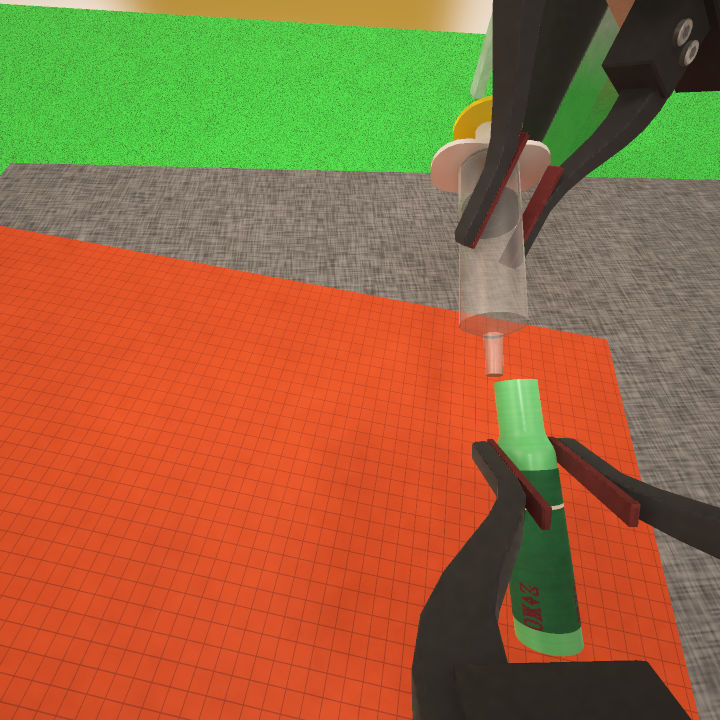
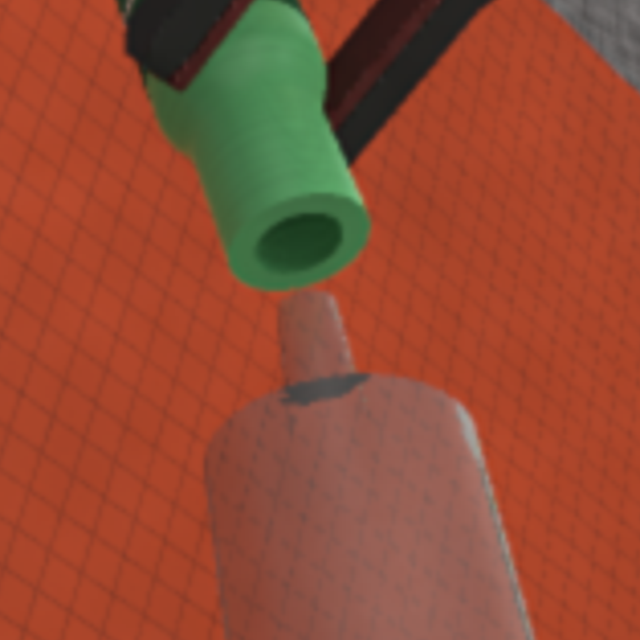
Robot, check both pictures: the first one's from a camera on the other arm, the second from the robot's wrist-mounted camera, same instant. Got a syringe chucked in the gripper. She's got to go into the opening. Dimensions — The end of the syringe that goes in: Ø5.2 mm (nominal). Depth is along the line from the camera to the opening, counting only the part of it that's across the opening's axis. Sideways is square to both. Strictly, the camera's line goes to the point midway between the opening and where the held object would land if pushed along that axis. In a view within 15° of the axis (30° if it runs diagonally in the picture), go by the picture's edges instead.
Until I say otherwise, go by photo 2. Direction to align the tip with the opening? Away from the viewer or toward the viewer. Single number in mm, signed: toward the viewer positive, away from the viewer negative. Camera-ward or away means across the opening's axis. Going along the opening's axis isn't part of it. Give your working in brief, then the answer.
Photo 2: tip at (305, 308), opening at (298, 243)
Photo 1: tip at (494, 375), opening at (515, 381)
Let g be the gap along the axis, d the offset away from photo 2's camera, and s the offset to the right in photo 2
s ≈ -1.1 mm
In photo 2 it looks 4.7 mm out along the axis: 0.76 g + 0.65 d = 4.7
In photo 1 it looks -4.6 mm across the axis (right is positive): -1.0 d = -4.6
Solving: g = 2.3 mm, d = 4.6 mm
So: 4.6
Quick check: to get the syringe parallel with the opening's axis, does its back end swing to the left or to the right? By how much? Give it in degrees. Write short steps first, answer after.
Tip at (305, 308)
20 mm back along its center line: (350, 531)
If it were straight, that would be at (391, 533)
The difference has a component of 37.2 px to the left
At about 16.43 px/mm, that's 37.2 / 16.43 = 2.3 mm
Its back end leans asin(2.3 / 20) = 7° that way, so its tip points to the right
So: right, 7°
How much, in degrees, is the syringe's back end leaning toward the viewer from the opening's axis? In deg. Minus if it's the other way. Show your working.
If it were straight, the syringe would be seen about 52° from end-on
It's seen about 48° from end-on
Its back end leans 52 - 48 = 4° toward the viewer, so its tip points away from the viewer
So: 4
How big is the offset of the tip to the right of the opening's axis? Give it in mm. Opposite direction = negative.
-1.1
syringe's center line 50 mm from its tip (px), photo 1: (489, 209)
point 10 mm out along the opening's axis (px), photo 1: (509, 342)
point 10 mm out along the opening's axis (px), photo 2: (339, 347)
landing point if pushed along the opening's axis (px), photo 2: (297, 287)
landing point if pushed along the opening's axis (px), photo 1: (495, 383)
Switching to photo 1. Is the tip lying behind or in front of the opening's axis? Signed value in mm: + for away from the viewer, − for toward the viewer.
1.2
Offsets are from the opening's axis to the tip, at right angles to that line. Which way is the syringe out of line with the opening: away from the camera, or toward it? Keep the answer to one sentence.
It is out of line away from the camera.
